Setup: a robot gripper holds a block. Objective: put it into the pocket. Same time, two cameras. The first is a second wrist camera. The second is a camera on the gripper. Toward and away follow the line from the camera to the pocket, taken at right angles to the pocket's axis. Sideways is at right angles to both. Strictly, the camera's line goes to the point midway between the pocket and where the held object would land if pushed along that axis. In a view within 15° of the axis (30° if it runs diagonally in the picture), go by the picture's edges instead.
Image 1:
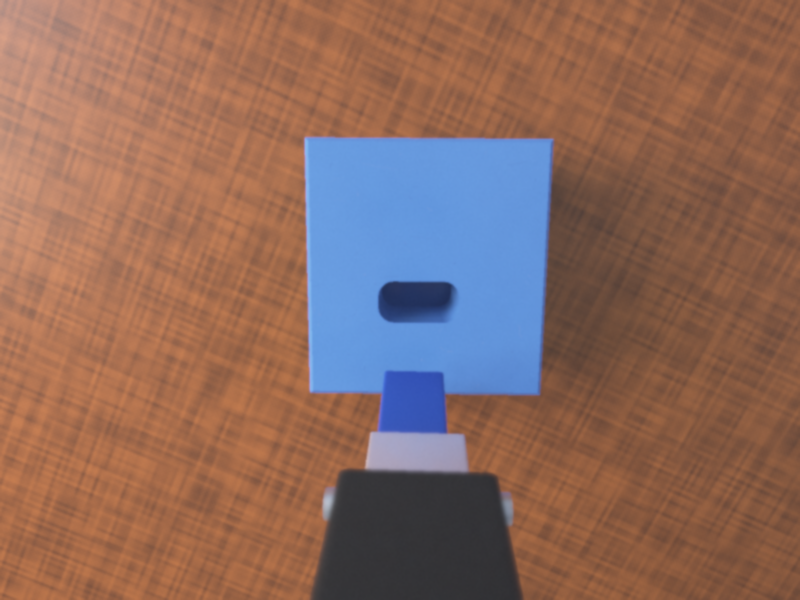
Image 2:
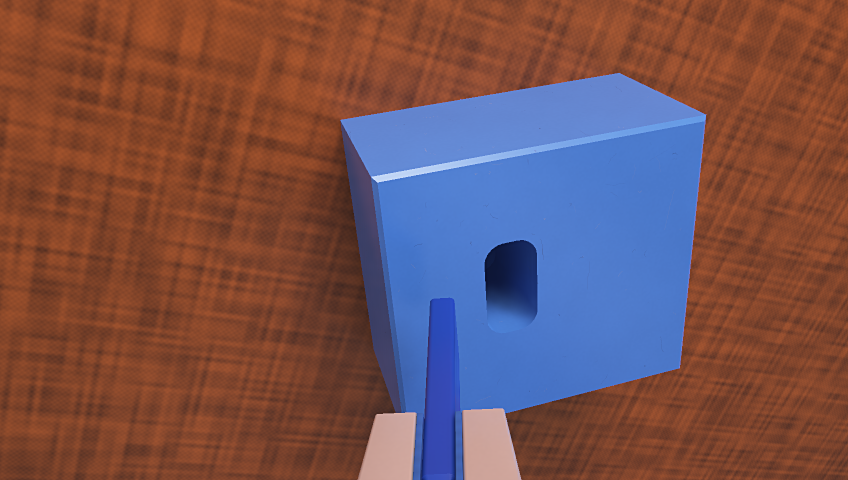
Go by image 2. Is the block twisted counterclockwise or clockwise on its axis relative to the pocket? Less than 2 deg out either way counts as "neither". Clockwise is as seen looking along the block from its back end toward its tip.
neither
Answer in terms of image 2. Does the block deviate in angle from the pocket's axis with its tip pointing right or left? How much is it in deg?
right, 15 deg
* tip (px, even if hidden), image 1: [413, 376]
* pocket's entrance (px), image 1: [418, 302]
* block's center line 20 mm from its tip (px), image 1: [412, 423]
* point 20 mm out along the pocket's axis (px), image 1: [420, 315]
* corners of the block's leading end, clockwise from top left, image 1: [388, 371], [440, 372], [439, 381], [388, 380]
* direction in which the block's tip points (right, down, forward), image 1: [0.04, -0.45, 0.89]
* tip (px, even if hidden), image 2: [444, 329]
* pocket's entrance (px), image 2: [511, 288]
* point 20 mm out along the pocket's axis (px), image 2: [548, 337]
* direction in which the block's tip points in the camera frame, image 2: [0.04, -0.45, 0.89]
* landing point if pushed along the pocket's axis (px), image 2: [430, 301]
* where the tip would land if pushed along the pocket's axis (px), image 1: [413, 365]
